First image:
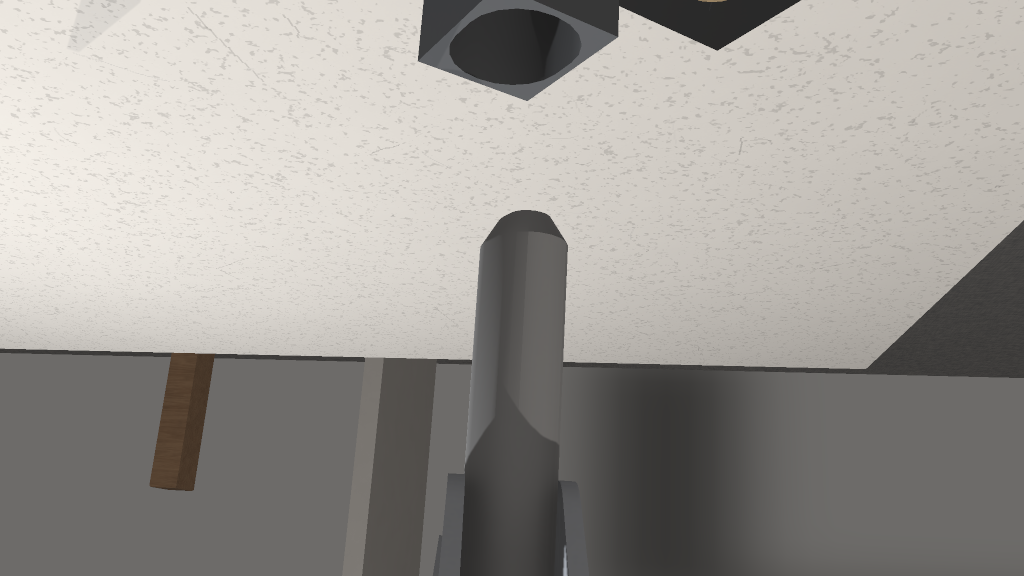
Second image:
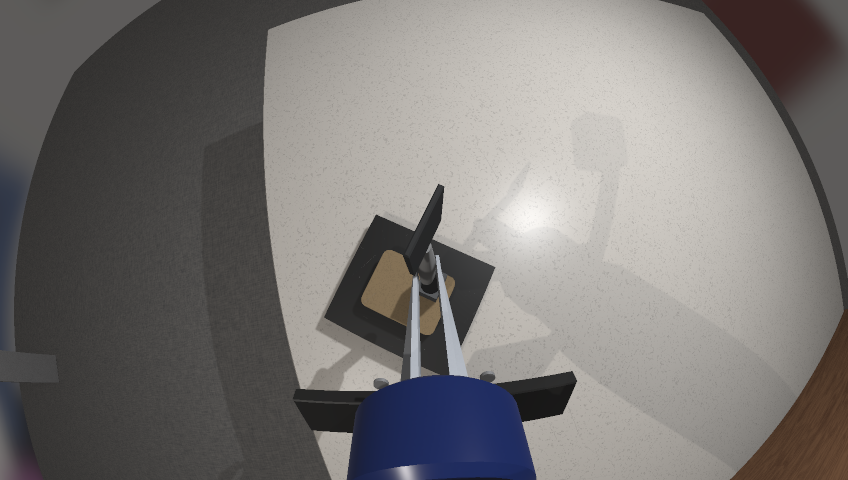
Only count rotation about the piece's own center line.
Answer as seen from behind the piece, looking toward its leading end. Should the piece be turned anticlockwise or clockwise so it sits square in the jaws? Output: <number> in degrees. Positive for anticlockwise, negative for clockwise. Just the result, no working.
28

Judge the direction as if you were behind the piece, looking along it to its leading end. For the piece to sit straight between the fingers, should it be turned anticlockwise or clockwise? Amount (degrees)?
Anticlockwise, 28°

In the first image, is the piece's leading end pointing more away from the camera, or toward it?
Away

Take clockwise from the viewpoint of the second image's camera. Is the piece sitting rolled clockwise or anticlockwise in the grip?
Clockwise
